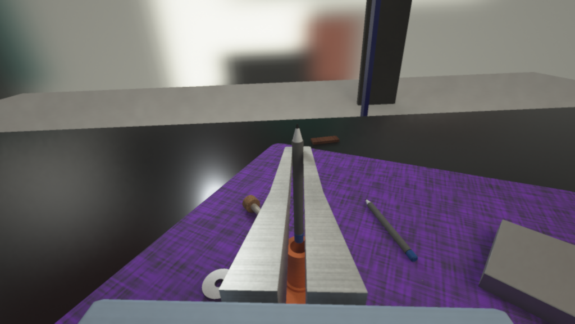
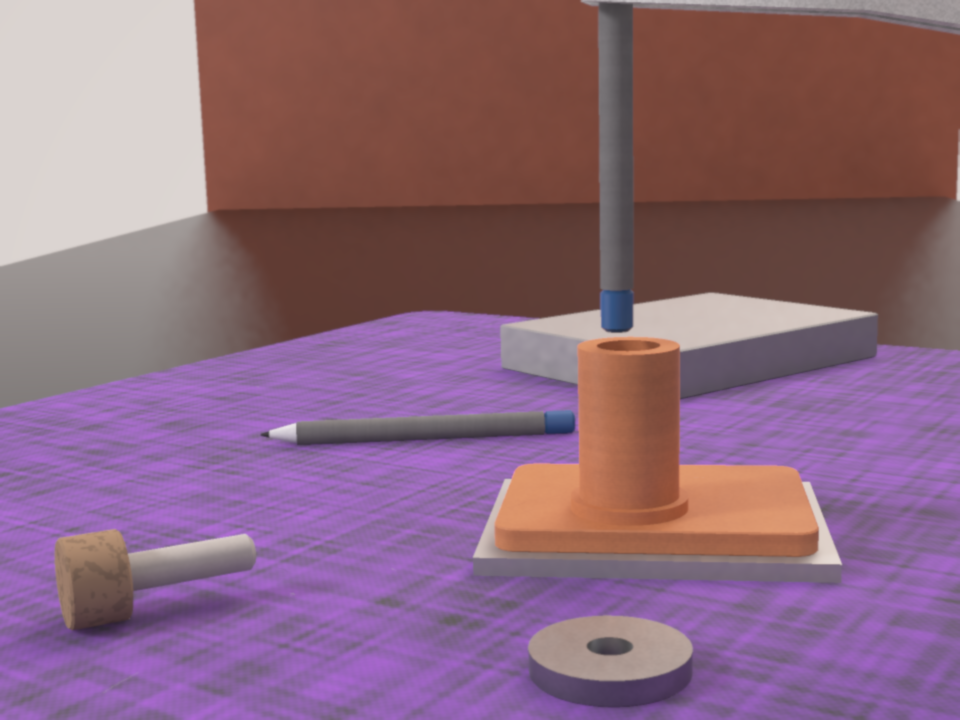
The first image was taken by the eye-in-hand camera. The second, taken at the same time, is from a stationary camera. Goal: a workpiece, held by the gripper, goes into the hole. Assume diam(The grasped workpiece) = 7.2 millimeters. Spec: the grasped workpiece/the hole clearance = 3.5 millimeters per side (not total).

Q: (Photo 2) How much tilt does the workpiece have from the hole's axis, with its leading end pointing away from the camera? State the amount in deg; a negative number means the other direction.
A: -0.1

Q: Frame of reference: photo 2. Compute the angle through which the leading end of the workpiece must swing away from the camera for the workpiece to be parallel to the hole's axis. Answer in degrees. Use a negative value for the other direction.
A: 0.1

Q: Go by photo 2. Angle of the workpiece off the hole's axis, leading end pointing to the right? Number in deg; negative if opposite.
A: -0.2
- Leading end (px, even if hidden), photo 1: [299, 240]
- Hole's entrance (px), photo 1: [299, 246]
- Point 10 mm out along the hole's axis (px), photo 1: [298, 236]
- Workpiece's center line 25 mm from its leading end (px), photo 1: [298, 215]
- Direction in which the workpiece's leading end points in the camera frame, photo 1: [0.03, 0.88, 0.48]
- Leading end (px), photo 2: [617, 331]
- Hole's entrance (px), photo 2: [628, 345]
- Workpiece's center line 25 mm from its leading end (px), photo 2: [616, 217]
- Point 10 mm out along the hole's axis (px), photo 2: [628, 300]
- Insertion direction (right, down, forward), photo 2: [0.03, 0.98, 0.19]
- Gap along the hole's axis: 3.2 mm
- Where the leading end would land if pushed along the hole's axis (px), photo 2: [617, 345]
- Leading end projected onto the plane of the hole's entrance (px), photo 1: [299, 243]
